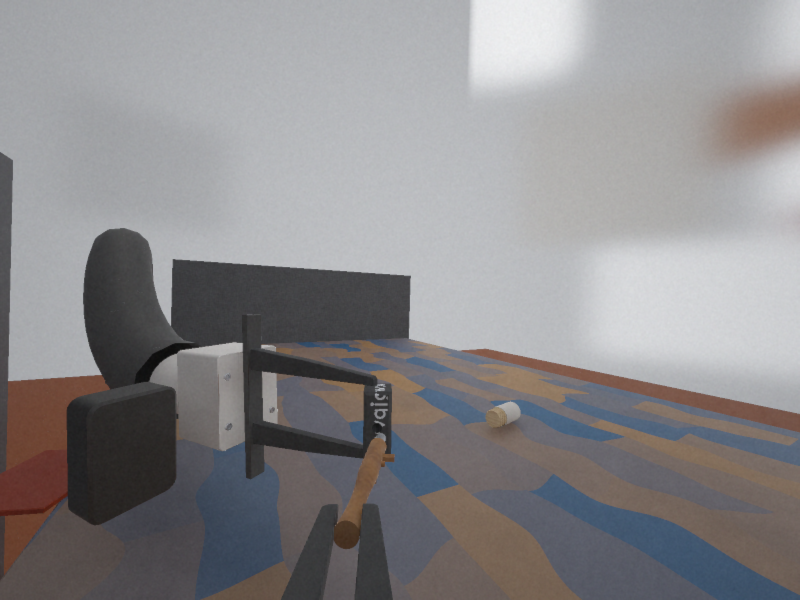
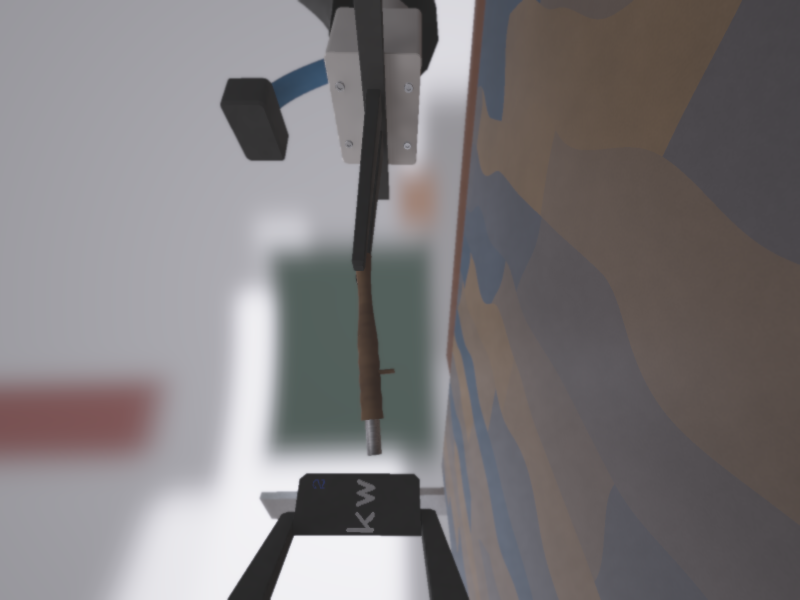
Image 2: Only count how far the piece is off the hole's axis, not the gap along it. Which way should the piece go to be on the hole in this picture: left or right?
left

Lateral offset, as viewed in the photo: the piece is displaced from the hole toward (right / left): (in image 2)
Right

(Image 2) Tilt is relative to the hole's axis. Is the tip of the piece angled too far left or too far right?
Too far right

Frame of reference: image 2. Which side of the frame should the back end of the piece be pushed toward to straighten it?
Right

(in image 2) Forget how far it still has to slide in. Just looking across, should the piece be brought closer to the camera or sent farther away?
closer

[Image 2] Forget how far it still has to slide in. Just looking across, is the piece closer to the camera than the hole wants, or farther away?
farther away

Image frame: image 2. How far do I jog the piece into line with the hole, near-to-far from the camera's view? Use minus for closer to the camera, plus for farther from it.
-1.8 mm

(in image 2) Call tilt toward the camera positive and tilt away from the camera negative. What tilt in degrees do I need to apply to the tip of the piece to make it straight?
+7°

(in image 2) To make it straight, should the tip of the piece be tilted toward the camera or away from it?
The tip should be tilted 7° toward the camera.
